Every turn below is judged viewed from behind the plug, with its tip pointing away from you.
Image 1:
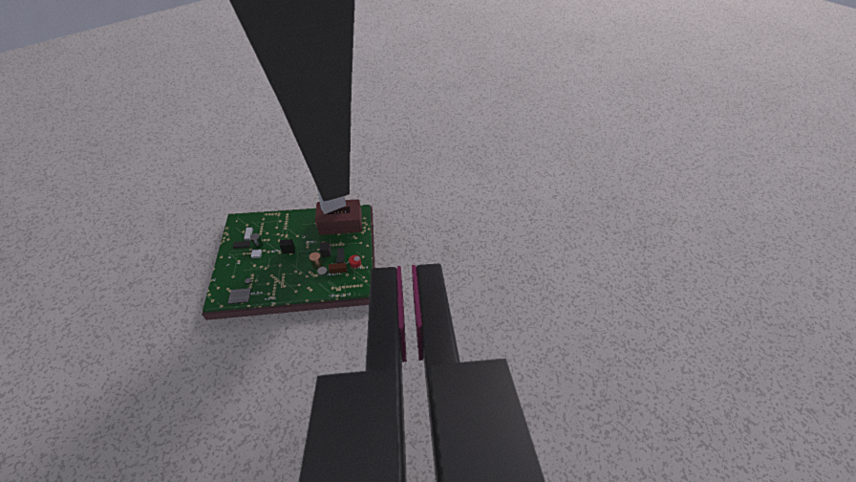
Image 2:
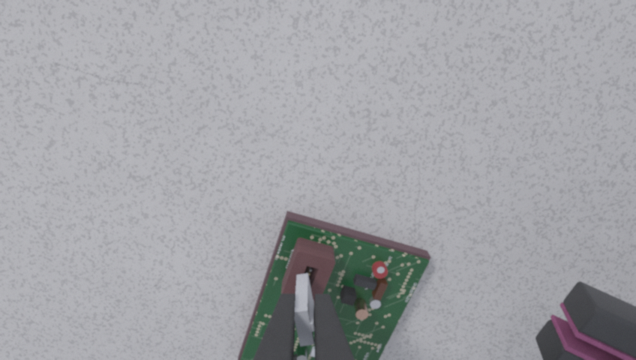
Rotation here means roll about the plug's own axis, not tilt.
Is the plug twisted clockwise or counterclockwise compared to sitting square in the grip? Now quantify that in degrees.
10° counterclockwise
